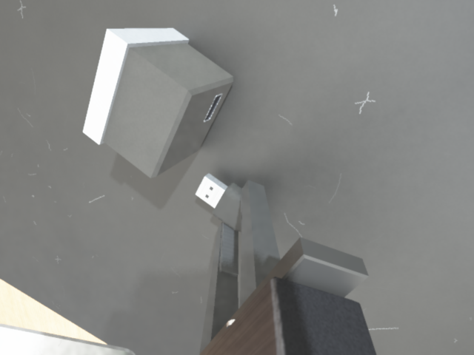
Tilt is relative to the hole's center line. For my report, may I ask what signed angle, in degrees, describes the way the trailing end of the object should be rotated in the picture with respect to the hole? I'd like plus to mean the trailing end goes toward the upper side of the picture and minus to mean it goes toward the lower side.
-2°
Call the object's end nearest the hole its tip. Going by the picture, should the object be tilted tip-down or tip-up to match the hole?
tip-up
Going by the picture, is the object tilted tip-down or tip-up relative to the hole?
tip-down
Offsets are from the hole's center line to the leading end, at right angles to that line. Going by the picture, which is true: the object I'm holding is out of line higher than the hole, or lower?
lower
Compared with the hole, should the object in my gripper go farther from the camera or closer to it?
It should go closer to the camera.
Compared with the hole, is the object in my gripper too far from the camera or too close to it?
It's too far from the camera.
